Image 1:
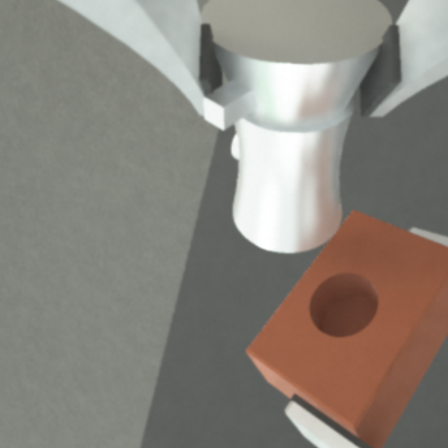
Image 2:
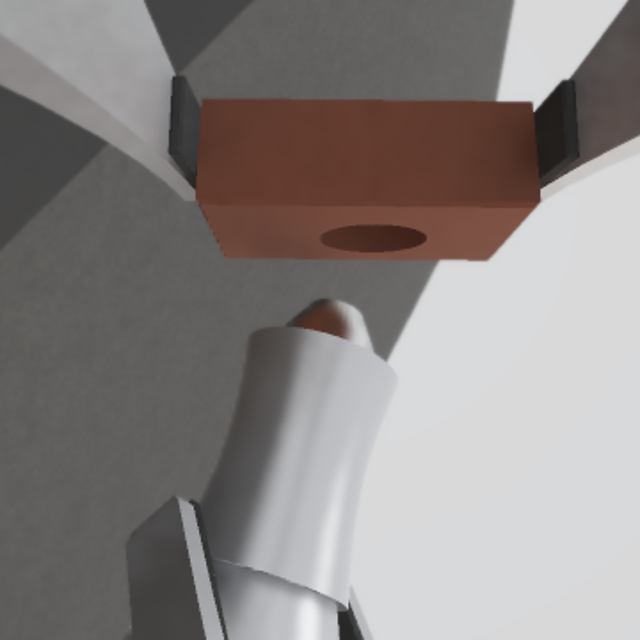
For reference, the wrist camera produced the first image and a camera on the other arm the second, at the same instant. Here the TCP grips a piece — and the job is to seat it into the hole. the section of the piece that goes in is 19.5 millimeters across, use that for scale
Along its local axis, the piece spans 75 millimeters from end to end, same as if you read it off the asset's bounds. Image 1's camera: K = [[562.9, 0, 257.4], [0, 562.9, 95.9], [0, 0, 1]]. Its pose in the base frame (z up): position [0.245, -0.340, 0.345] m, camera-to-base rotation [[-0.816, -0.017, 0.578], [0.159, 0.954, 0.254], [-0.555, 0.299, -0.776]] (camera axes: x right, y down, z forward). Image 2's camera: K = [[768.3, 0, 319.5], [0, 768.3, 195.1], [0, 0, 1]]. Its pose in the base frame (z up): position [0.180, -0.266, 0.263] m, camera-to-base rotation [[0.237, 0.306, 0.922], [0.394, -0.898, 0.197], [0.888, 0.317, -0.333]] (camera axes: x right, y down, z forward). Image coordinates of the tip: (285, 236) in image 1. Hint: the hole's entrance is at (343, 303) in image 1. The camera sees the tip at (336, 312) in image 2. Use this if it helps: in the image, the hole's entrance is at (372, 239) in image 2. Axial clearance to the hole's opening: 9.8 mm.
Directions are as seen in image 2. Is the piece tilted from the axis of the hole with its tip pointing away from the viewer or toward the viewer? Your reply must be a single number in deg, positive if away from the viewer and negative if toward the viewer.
16

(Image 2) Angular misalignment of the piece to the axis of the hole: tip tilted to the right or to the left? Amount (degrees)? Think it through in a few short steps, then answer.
Tip at (336, 312)
50 mm back along its center line: (264, 564)
If it were straight, that would be at (335, 575)
The difference has a component of 66.8 px to the left
At about 5.48 px/mm, that's 66.8 / 5.48 = 12.2 mm
Its tail end leans asin(12.2 / 50) = 14° that way, so its tip points to the right
Answer: right, 14°

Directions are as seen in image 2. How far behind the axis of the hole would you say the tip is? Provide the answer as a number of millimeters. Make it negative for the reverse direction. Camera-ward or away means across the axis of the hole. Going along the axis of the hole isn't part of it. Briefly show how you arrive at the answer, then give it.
Image 2: tip at (336, 312), hole at (372, 239)
Image 1: tip at (285, 236), hole at (343, 303)
Let g be the gap along the axis, d the offset away from image 2's camera, and s the offset to the right in image 2
s ≈ -7.2 mm
In image 2 it looks 15.2 mm out along the axis: 0.97 g + 0.26 d + 0.01 s = 15.2
In image 1 it looks -6.4 mm across the axis (right is positive): -0.55 d - 0.84 s = -6.4
Solving: g = 9.7 mm, d = 22.6 mm
Answer: 22.6
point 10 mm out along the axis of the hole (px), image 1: (332, 282)
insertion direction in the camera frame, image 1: [0.37, 0.76, 0.54]
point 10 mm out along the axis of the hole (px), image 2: (373, 292)
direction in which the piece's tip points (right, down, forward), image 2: [0.26, -0.80, 0.54]
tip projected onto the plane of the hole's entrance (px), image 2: (336, 266)
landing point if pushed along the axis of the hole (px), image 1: (296, 256)
